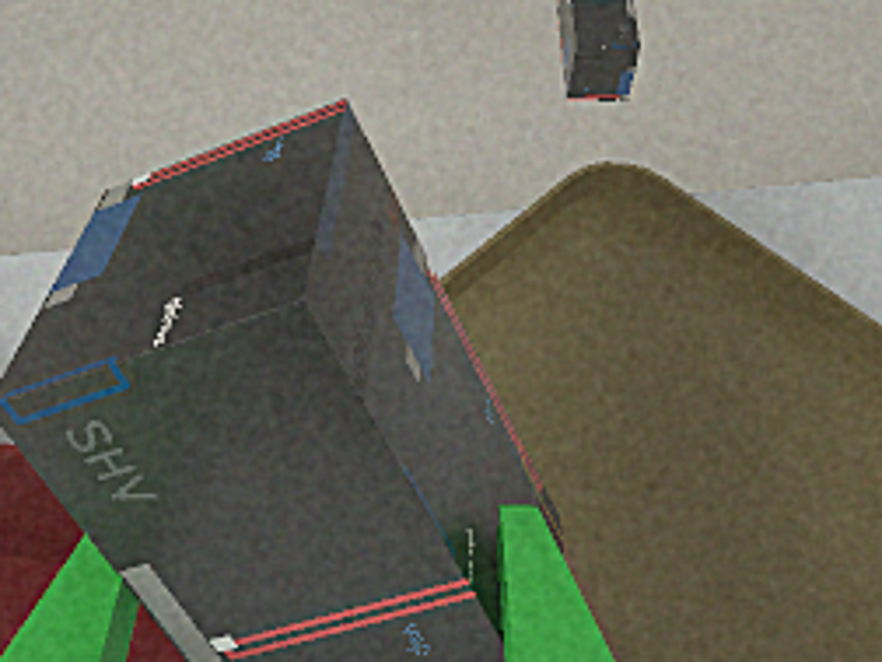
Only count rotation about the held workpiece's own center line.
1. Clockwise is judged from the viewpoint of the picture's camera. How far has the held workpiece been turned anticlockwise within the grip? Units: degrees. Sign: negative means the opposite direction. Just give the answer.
24
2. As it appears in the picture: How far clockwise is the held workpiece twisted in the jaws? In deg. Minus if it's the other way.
-24
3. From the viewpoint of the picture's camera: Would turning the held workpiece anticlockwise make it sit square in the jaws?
No
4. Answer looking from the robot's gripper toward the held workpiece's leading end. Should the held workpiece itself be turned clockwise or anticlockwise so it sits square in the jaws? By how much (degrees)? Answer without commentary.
24° clockwise
